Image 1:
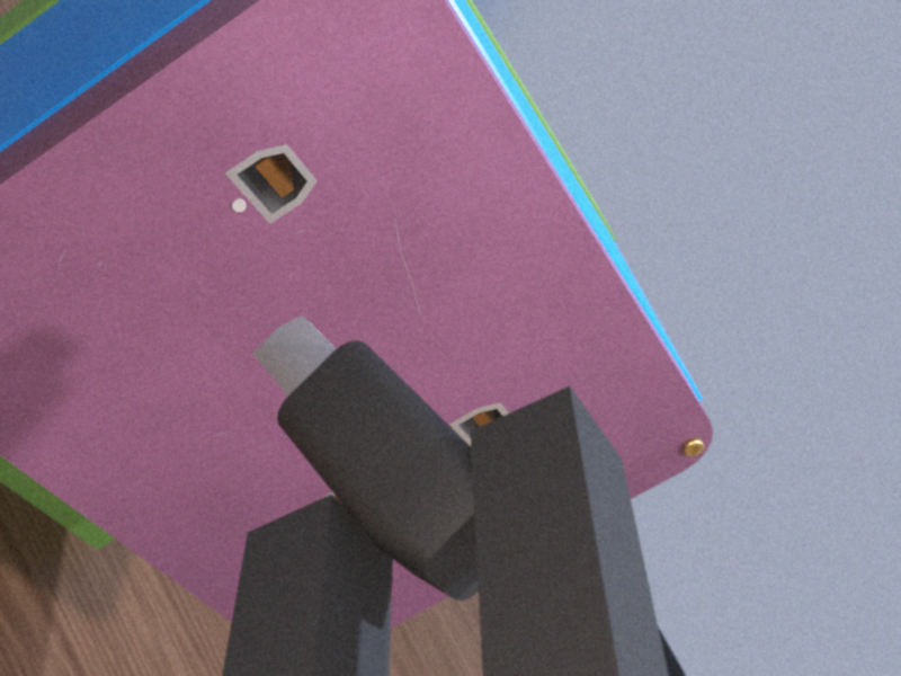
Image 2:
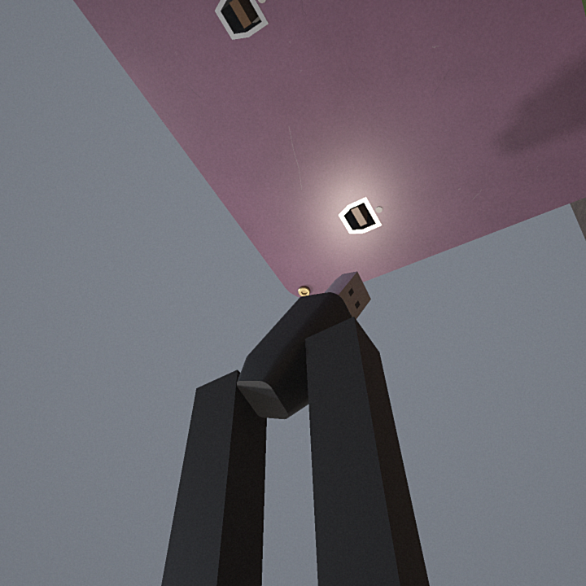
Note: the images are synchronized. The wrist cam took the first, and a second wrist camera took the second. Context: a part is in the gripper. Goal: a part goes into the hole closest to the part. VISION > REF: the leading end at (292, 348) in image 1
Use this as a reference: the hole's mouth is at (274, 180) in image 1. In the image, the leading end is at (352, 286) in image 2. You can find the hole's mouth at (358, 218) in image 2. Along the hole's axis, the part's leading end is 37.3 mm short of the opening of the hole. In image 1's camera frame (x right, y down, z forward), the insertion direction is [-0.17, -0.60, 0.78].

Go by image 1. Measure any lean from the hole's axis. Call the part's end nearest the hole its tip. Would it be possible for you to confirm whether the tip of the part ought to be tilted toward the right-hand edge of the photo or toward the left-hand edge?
It ought to be tilted toward the right-hand edge.
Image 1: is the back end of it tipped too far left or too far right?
right
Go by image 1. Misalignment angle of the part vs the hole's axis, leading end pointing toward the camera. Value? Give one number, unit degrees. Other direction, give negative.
-3
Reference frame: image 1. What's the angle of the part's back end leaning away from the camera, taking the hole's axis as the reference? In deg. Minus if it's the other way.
-3
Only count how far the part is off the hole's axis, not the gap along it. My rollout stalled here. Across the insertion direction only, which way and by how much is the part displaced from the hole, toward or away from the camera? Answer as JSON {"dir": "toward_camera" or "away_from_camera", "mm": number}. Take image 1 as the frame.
{"dir": "away_from_camera", "mm": 2.5}
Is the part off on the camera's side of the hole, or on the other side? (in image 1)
the other side
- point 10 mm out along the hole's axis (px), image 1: (277, 215)
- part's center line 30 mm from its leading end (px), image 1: (425, 494)
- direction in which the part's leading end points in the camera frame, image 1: [-0.55, -0.48, 0.69]
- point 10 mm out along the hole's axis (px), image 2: (357, 235)
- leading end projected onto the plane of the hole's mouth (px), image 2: (357, 210)
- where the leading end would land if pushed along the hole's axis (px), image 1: (280, 195)
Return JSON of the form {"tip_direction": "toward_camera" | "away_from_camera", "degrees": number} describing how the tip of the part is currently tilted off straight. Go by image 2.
{"tip_direction": "toward_camera", "degrees": 2}
